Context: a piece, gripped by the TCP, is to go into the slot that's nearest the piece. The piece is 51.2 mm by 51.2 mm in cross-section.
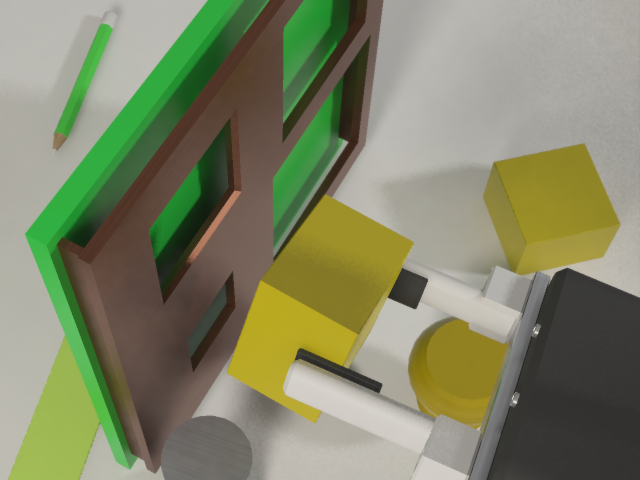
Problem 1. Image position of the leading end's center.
(275, 283)

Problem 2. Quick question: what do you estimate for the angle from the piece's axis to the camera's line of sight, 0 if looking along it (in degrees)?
82.3°

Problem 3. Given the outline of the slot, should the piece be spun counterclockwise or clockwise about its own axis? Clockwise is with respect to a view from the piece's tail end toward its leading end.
Counterclockwise

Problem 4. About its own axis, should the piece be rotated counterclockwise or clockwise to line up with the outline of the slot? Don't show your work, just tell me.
Counterclockwise

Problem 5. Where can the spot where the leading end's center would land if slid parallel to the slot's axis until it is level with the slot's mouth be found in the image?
(181, 235)

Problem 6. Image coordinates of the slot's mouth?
(199, 209)

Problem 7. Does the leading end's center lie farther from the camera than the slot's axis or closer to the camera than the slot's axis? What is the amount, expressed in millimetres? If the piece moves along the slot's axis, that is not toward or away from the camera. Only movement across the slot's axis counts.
Closer, 4.9 mm

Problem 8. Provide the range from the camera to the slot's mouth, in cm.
41.5 cm

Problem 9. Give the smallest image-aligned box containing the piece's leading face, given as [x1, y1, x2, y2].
[226, 193, 324, 372]

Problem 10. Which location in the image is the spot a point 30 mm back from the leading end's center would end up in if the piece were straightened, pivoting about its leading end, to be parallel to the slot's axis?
(350, 321)

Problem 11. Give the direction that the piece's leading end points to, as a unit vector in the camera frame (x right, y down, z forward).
[-0.87, -0.48, 0.12]

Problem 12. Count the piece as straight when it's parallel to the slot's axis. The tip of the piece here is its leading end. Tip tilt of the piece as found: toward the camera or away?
As found, the tip is tilted 5.1° toward the camera.

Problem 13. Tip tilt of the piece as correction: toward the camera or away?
As correction, the tip should be tilted 5.1° away from the camera.

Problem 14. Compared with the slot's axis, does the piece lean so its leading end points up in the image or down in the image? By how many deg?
Up, 2.1°

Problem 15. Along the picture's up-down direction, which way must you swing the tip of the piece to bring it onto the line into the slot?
Downward

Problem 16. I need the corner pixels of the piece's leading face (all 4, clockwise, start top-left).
(324, 193), (288, 285), (226, 372), (259, 279)
